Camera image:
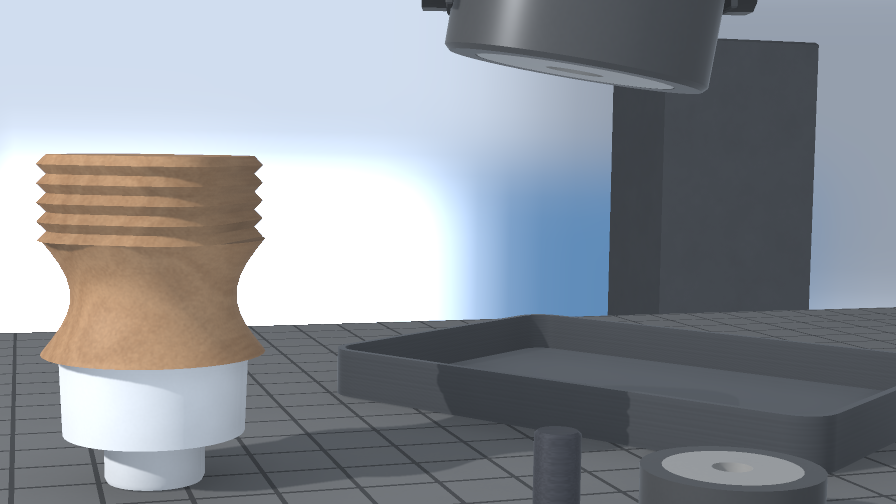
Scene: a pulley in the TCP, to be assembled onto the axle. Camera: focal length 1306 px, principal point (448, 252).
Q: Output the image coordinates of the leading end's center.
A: (574, 71)
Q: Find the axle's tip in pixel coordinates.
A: (557, 430)
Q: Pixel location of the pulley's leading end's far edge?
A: (573, 79)
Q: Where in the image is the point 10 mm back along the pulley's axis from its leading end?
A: (585, 9)
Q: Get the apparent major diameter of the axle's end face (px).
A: 41 px
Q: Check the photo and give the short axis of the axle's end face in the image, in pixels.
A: 9 px
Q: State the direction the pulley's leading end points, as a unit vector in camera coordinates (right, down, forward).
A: [-0.17, 0.98, 0.09]
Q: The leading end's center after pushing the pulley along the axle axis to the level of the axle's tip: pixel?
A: (565, 448)
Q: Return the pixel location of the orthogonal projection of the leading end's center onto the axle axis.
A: (565, 76)
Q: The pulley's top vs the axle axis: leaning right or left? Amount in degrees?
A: Right, 9°
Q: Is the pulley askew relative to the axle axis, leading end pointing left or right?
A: Left
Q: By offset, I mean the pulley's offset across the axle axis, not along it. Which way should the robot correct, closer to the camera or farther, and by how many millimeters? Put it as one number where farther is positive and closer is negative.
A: +13.4 mm
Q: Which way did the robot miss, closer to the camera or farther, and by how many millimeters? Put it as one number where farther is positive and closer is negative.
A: -13.4 mm
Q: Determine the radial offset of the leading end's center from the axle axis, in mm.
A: 13.4 mm
